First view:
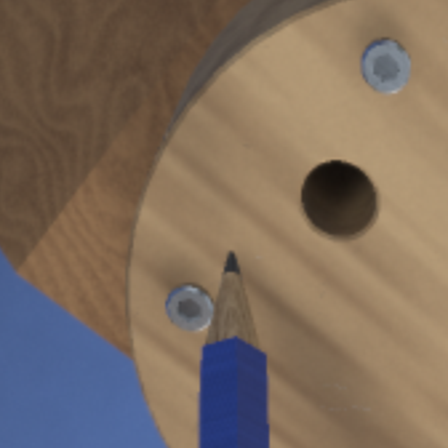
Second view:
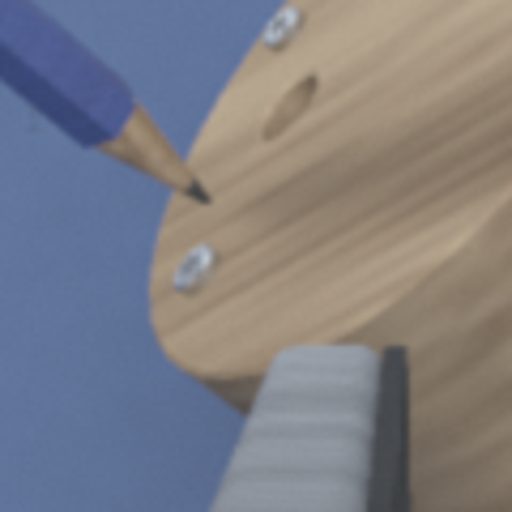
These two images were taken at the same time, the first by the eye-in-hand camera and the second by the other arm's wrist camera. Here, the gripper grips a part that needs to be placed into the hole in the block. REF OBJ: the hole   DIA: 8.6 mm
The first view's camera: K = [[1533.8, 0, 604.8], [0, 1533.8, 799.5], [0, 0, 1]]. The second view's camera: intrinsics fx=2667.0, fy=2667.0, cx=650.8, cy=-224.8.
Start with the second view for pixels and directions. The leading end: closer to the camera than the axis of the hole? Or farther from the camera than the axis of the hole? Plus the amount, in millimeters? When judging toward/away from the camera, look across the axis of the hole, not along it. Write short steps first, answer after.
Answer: The second view: leading end at (208, 202), hole at (287, 106)
The first view: leading end at (231, 254), hole at (338, 200)
Let g be the gap along the axis, d the offset away from the second view's camera, and s the offset downward in the second view
s ≈ 12.8 mm
In the second view it looks 0.0 mm out along the axis: 0.93 g + 0.36 d - 0.01 s = 0.0
In the first view it looks 7.7 mm out along the axis: 0.29 g - 0.94 d + 0.19 s = 7.7
Solving: g = 2.1 mm, d = -5.0 mm
=> closer, 5.0 mm

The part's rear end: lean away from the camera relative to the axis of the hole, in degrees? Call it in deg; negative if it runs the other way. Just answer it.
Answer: -21

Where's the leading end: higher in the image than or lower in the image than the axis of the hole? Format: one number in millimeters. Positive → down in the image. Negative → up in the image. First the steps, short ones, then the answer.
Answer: Leading end at (208, 202), hole at (287, 106)
Gap along the axis ≈ 2.0 mm
Pushed straight in, it lands at (222, 213)
Its miss has a component of 123.3 px down in the image
Scale that way ≈ 9.6 px/mm
Offset = 123.3 / 9.6 = 12.8 mm
=> 12.8
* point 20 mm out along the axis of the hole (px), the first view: (333, 258)
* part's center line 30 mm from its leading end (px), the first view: (233, 442)
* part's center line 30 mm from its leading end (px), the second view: (32, 54)
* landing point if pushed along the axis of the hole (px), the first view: (233, 248)

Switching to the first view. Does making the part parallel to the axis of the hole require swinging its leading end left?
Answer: no

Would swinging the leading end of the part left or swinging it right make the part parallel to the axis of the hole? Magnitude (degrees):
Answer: right, 8 deg
